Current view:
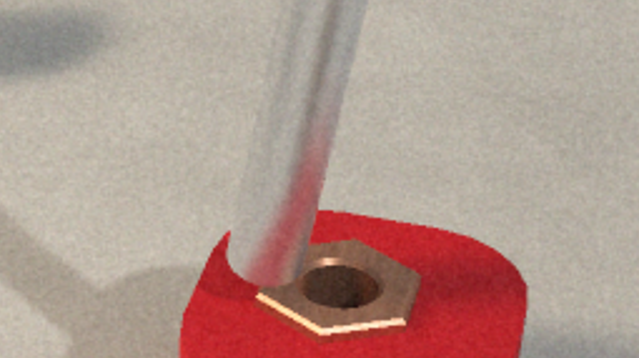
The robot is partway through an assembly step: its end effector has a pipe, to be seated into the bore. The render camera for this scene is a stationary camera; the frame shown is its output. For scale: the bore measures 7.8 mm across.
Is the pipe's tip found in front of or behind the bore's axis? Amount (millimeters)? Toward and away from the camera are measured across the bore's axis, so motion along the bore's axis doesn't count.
2.5 mm in front

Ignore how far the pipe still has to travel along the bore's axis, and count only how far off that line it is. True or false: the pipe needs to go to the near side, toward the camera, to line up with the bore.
False

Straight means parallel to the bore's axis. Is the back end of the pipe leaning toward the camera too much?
Yes

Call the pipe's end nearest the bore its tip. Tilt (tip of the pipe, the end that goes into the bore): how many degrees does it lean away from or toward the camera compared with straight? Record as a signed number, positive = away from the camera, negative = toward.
11°

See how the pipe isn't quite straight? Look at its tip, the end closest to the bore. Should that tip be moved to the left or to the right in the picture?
Right

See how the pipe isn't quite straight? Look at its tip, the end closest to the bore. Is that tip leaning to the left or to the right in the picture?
Left

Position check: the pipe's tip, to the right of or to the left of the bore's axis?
left

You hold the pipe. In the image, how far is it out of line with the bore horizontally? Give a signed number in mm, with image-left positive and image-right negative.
+7.4 mm
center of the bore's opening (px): (339, 282)
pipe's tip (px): (265, 258)
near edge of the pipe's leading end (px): (261, 285)
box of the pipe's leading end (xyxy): [226, 230, 303, 286]
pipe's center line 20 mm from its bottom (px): (300, 102)
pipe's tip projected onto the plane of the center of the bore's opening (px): (262, 291)
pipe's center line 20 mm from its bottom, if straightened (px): (279, 75)
